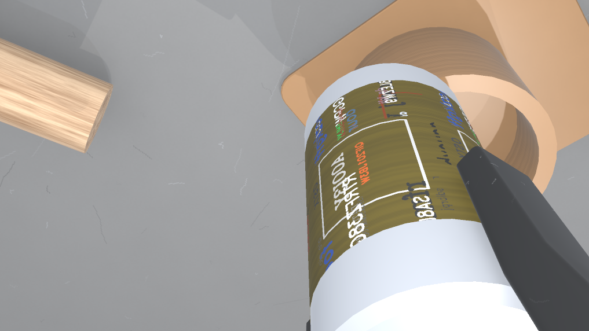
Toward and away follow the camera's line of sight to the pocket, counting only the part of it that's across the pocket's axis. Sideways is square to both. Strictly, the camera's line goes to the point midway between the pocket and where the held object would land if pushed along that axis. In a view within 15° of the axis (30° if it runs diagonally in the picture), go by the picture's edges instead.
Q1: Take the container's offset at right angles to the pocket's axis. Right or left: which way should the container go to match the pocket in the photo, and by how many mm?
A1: Right, 14.7 mm
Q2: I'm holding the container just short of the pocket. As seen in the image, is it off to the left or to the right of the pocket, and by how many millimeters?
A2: To the left, 14.7 mm
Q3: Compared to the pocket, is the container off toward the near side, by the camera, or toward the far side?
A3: Toward the near side, 22.5 mm.
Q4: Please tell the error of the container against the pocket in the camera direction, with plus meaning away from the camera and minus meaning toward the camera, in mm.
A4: -22.5 mm
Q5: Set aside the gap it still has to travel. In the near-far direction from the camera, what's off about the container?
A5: It's too near the camera.
